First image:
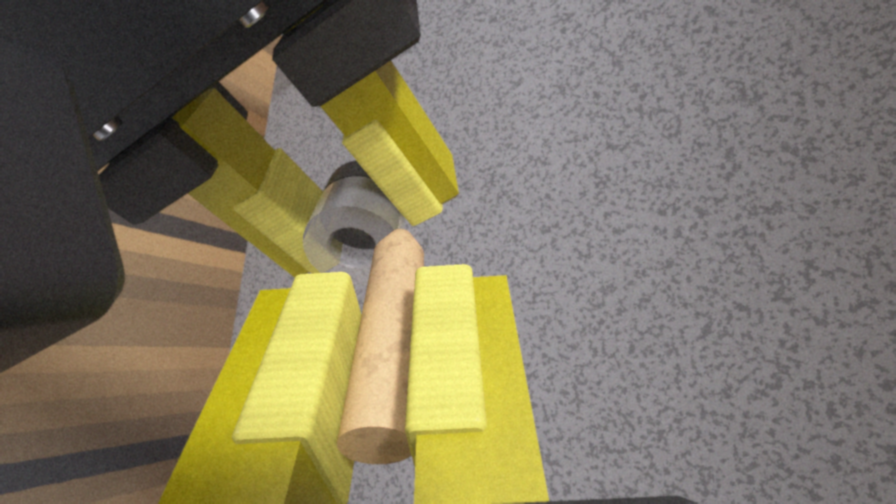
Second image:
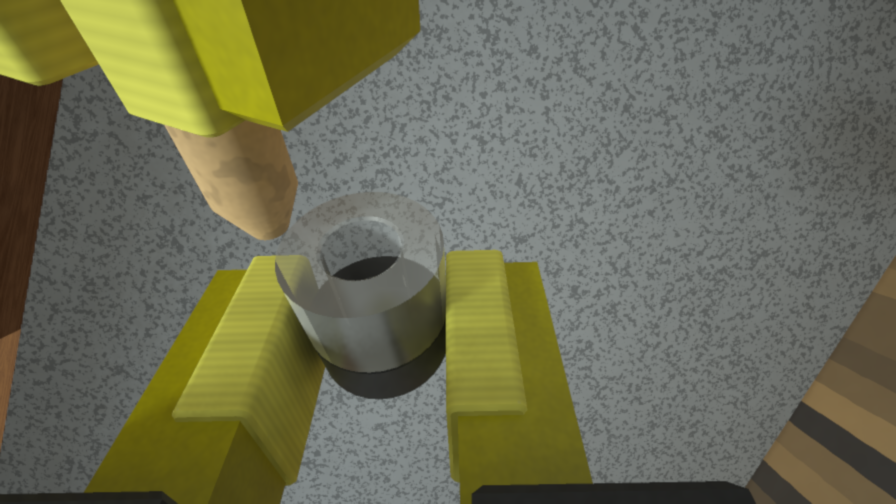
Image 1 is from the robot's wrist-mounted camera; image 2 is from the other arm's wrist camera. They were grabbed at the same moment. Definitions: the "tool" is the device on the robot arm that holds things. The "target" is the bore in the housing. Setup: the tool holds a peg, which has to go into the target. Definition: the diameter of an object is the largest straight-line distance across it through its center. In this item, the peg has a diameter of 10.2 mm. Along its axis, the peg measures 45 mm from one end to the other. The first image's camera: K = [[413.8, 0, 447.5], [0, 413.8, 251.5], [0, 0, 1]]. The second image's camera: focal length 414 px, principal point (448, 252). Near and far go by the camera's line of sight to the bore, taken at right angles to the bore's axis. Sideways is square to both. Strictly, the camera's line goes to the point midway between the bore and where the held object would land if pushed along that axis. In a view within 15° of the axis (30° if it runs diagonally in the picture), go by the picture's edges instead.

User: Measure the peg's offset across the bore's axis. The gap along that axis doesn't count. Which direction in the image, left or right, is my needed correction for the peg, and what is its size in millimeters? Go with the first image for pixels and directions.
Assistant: Left, 9.7 mm

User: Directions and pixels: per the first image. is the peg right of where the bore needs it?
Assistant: yes

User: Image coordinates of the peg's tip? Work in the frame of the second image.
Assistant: (270, 227)

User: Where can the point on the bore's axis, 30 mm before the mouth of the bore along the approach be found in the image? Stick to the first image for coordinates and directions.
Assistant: (321, 355)

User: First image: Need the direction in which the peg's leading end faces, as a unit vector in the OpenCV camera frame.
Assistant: [-0.02, -0.63, 0.78]

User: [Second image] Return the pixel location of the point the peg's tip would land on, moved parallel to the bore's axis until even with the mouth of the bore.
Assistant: (275, 237)

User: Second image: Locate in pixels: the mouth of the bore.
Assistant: (360, 246)

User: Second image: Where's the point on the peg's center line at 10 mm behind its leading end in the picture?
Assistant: (242, 162)

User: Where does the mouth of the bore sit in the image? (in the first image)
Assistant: (352, 248)

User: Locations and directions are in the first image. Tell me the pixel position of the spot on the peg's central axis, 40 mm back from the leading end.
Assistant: (380, 410)

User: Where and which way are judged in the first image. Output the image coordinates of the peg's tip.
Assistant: (401, 237)

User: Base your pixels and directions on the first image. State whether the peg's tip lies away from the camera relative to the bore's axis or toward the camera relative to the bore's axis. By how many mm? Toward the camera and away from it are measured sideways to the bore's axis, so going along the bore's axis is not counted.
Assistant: toward, 6.9 mm

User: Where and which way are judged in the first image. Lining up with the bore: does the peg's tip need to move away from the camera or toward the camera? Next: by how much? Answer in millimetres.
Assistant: away, 6.9 mm

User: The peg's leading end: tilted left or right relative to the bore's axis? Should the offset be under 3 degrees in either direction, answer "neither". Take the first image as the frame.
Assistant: neither

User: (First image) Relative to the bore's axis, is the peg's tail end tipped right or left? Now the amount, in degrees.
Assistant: right, 0.9 degrees

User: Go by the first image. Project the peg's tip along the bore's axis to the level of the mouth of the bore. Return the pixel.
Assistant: (401, 233)
